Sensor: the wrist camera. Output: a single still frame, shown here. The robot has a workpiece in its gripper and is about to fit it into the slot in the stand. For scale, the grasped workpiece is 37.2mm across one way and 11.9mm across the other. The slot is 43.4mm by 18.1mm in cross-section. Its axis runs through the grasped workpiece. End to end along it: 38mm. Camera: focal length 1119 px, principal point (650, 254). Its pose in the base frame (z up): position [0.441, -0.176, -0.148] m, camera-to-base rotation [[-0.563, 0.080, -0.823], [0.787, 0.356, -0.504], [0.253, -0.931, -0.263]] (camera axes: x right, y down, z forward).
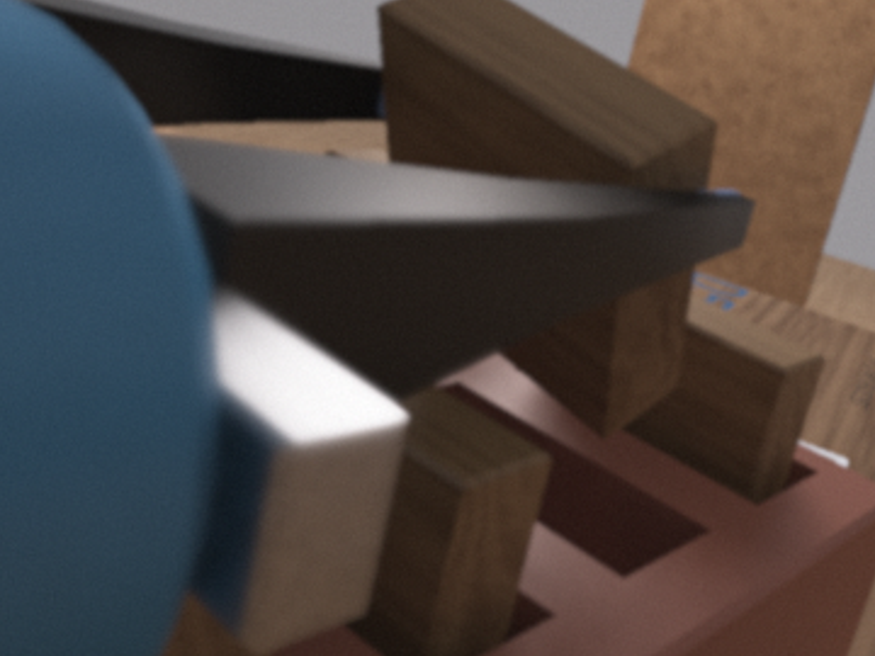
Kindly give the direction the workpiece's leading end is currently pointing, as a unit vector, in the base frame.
[-0.42, -0.13, -0.90]
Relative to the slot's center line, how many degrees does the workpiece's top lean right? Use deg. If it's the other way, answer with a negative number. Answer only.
-8
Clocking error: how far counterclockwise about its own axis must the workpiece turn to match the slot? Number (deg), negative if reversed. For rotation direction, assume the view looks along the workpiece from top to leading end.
3
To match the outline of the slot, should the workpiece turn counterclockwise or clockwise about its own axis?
counterclockwise
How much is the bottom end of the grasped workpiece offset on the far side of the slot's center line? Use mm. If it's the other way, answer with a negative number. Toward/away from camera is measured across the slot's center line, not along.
3
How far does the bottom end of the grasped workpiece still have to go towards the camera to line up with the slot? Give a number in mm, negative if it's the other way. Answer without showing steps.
3
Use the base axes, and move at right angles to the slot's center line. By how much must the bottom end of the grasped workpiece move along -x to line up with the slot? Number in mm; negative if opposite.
0
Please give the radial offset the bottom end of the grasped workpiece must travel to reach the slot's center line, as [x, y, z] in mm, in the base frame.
[0.0, 4.9, 0.0]
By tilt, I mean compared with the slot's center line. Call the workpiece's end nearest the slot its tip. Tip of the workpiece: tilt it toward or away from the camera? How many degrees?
Toward, 25°
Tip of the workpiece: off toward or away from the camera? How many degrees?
Away, 25°
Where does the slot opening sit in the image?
(530, 466)
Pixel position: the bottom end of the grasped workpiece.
(530, 330)
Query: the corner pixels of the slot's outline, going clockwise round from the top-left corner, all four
(357, 406), (458, 381), (711, 530), (623, 578)
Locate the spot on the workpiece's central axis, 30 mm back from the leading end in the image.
(537, 124)
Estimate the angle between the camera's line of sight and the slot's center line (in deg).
63°
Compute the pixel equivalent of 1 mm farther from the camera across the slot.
3.8
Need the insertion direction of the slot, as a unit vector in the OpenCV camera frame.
[-0.25, 0.93, 0.26]
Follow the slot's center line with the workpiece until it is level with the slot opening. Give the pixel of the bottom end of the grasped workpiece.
(501, 449)
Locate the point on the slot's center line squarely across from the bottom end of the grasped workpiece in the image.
(560, 346)
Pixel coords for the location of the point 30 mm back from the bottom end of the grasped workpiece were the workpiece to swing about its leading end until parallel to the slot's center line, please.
(589, 91)
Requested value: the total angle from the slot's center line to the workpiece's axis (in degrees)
26°
